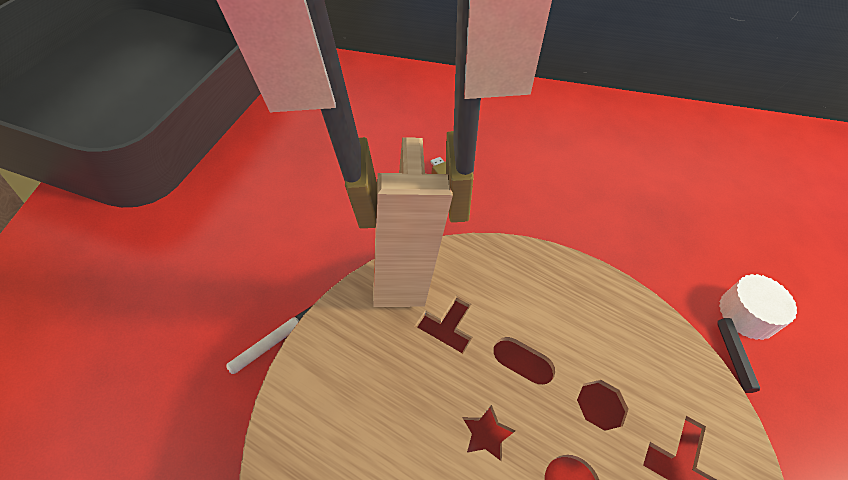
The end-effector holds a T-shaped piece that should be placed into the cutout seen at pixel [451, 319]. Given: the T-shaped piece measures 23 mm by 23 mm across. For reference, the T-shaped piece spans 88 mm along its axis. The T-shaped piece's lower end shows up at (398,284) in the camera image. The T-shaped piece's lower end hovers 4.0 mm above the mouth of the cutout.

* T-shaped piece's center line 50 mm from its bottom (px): (405,226)
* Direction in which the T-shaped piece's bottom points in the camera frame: [-0.10, 0.51, 0.85]
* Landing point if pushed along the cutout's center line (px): (398,289)
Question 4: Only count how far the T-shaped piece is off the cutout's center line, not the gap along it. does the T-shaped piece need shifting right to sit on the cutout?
yes
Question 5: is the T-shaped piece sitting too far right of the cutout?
no
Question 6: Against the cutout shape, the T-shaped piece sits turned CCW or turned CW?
CCW
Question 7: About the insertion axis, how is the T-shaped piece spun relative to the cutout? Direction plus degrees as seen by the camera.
CCW 34°
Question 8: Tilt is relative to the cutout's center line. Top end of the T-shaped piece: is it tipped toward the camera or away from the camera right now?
toward
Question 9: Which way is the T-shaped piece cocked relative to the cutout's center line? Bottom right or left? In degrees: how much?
Left, 2 degrees
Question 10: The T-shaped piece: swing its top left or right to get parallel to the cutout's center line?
Left
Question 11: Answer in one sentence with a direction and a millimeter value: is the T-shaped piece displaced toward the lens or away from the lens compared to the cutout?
It is displaced 10.5 mm away from the lens.
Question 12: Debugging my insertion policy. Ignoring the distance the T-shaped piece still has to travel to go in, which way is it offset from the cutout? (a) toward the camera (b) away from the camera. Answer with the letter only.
b
